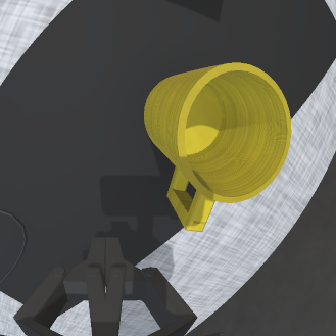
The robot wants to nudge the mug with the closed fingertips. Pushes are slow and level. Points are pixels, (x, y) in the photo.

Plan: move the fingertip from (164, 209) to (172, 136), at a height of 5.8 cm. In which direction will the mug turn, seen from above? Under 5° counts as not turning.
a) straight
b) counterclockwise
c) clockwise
c
